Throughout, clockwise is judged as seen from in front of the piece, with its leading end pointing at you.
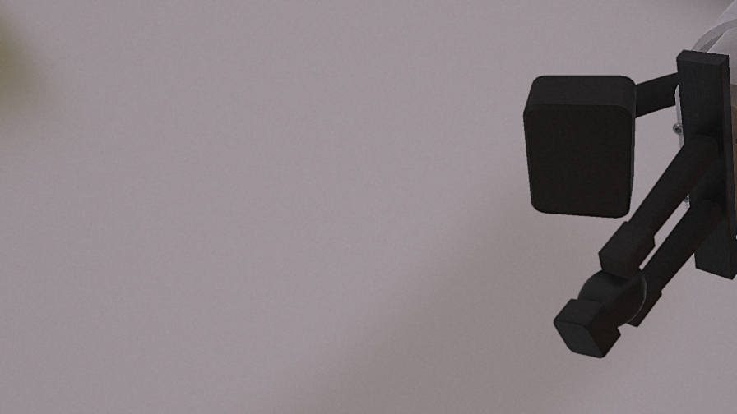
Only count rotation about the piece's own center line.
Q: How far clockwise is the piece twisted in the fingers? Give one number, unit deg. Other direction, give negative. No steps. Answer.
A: -20

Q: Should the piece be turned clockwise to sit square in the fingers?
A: Yes
